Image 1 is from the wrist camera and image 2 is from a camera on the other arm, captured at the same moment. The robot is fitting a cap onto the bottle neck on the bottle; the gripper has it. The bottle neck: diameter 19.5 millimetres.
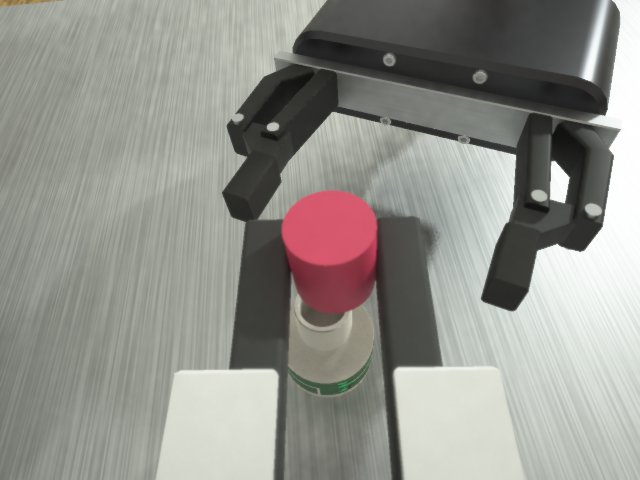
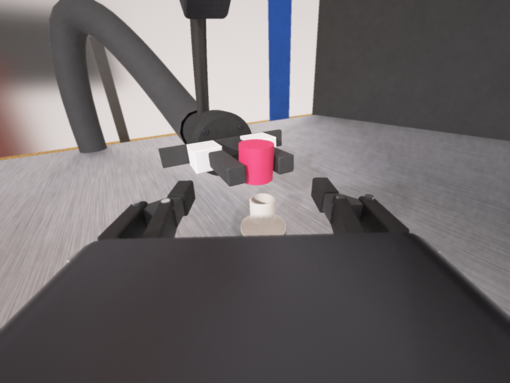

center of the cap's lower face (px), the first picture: x=334, y=277
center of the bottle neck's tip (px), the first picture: x=322, y=304
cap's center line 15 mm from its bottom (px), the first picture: x=331, y=248
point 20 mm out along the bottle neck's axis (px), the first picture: x=319, y=274
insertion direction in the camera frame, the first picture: [0.05, 0.56, 0.83]
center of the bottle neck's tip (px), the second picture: x=262, y=198
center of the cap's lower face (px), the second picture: x=256, y=178
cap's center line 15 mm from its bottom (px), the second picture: x=256, y=158
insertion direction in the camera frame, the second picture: [0.04, 0.90, 0.43]
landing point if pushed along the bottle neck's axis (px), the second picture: x=256, y=200
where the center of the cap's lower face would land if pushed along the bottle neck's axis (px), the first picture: x=336, y=304

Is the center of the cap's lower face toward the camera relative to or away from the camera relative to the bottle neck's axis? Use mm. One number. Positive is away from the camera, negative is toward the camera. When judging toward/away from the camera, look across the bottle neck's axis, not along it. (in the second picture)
-1.9

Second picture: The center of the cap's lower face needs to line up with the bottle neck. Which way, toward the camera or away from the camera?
away

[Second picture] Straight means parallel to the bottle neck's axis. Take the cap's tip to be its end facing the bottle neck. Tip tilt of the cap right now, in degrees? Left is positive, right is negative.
+3°

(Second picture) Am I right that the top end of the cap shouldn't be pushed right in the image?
Yes

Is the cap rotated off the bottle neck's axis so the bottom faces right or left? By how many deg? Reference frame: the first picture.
2° right
